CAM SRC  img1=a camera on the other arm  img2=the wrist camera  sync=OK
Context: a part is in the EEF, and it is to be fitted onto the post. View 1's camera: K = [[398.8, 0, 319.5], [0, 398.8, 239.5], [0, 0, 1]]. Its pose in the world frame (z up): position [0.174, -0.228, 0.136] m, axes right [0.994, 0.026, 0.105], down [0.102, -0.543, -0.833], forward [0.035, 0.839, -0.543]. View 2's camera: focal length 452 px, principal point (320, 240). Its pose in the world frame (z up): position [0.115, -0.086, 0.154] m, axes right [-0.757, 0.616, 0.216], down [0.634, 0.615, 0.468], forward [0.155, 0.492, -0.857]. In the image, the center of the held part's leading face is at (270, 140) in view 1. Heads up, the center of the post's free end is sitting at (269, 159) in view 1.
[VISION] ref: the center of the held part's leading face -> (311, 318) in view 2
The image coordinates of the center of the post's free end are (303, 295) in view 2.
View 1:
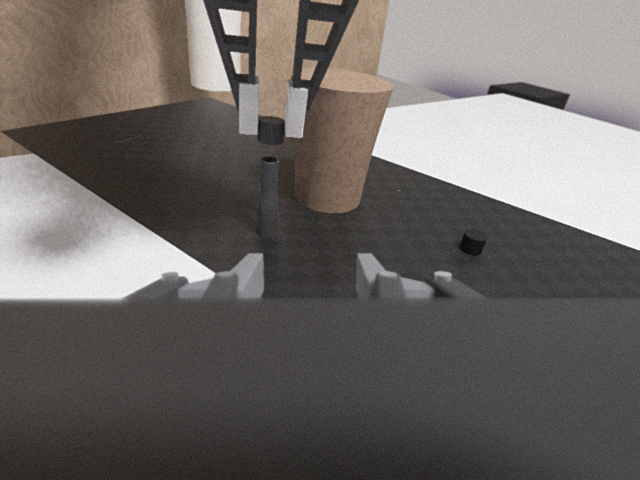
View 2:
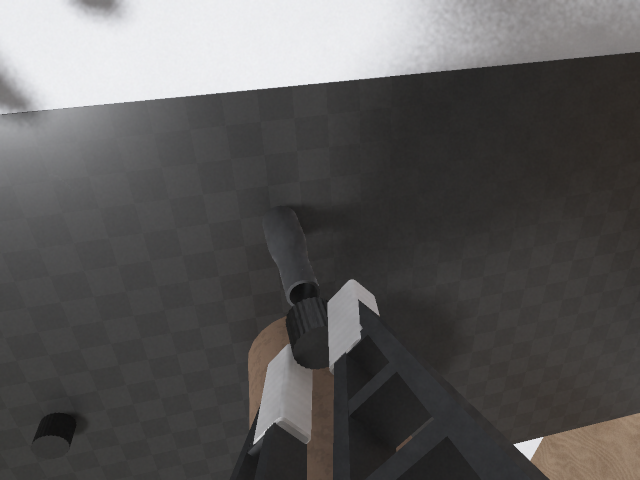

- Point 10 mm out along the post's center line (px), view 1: (270, 142)
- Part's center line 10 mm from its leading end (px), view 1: (271, 122)
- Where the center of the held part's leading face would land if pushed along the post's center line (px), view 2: (303, 295)
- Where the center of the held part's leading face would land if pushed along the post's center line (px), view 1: (269, 159)
